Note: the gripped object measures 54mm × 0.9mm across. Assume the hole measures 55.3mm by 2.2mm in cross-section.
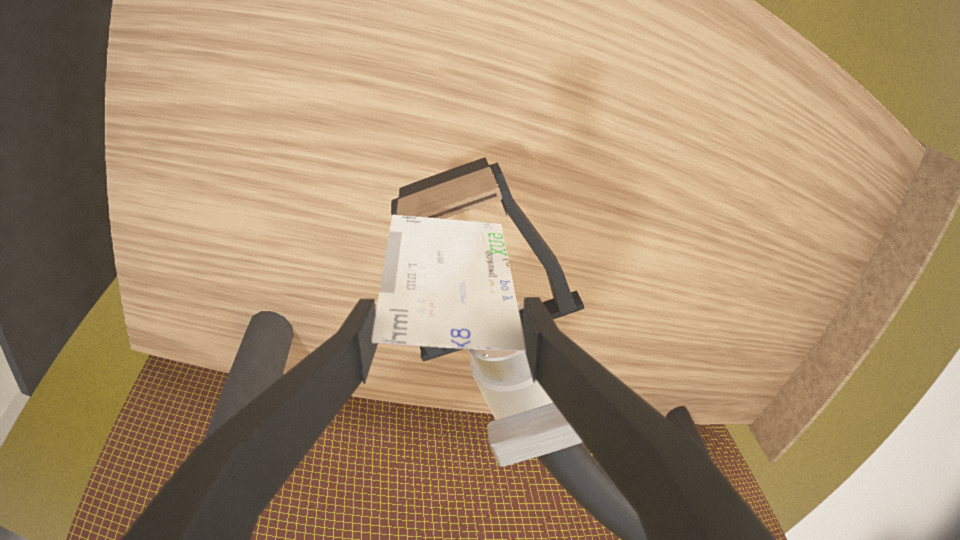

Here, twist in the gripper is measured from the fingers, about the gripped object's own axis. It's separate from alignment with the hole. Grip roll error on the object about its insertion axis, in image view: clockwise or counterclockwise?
clockwise

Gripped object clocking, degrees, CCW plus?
-7°

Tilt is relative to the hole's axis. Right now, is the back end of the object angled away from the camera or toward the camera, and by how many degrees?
Away from the camera, 5 degrees

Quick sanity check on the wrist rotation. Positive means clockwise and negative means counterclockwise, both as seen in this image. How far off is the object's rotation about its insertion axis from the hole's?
26°

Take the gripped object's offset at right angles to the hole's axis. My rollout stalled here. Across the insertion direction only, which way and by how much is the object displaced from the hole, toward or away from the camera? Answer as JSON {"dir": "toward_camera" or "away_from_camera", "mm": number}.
{"dir": "toward_camera", "mm": 7}

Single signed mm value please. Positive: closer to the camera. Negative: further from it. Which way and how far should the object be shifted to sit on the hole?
-7

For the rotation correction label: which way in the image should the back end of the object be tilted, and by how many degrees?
Right, 3°

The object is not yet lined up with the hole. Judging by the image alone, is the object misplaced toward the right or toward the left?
Toward the left
